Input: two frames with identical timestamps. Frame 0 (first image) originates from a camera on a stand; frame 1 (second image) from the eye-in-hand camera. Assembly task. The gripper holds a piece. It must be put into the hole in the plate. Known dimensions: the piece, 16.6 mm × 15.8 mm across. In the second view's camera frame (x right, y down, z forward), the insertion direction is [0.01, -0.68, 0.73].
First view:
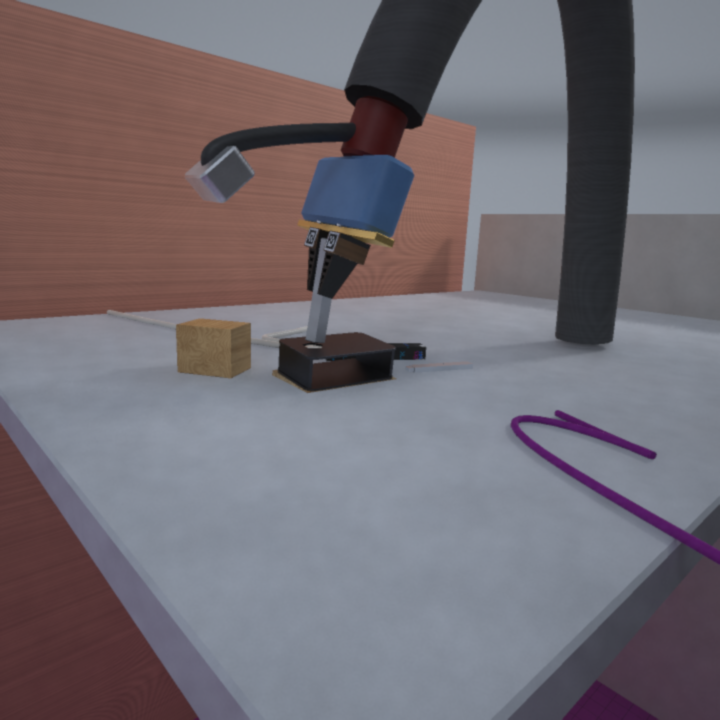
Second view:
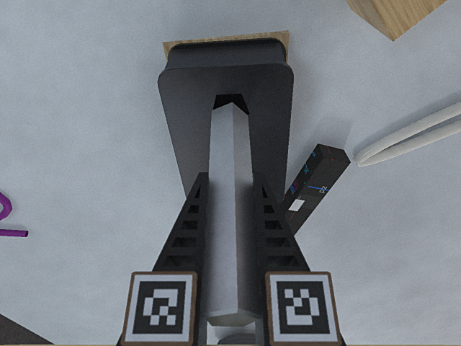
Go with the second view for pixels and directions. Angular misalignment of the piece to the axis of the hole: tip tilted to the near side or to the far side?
near side
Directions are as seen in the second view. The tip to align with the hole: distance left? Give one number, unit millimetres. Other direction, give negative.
-0.5
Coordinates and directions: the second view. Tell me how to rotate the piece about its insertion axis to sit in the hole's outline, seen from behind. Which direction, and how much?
Clockwise, 21.6 degrees
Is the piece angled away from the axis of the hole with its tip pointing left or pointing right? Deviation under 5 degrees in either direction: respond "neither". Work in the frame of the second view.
neither
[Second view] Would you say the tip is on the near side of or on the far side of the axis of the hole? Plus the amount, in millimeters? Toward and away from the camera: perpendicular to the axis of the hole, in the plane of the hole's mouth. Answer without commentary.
far side, 1.4 mm
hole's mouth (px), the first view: (313, 345)
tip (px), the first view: (315, 341)
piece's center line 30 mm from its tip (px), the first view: (320, 306)
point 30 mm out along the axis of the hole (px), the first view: (315, 311)
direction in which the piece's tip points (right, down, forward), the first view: [-0.17, 0.96, 0.21]
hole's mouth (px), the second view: (230, 109)
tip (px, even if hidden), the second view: (228, 116)
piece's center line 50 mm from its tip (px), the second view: (230, 207)
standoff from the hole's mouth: 3.9 mm
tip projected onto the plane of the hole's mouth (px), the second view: (228, 111)
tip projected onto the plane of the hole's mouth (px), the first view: (314, 345)
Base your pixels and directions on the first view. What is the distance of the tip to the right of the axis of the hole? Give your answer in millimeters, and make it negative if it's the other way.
+1.4
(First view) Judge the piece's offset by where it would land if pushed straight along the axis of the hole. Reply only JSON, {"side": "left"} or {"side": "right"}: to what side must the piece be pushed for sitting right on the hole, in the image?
{"side": "left"}
